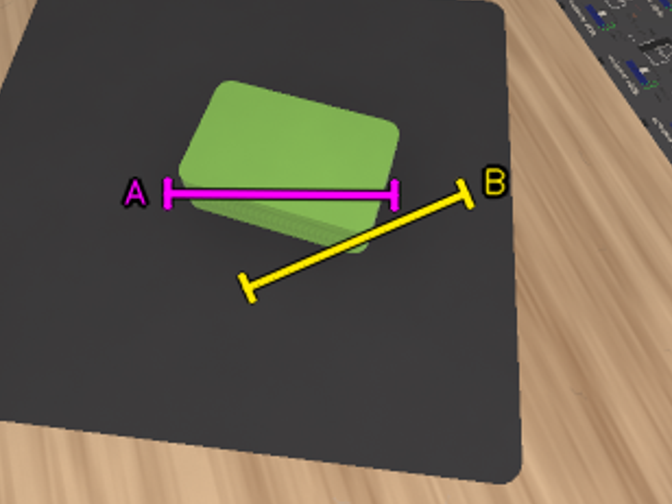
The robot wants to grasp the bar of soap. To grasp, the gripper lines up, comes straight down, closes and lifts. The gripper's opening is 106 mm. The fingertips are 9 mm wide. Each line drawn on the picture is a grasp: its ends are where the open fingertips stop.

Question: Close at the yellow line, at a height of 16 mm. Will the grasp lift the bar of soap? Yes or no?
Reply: No
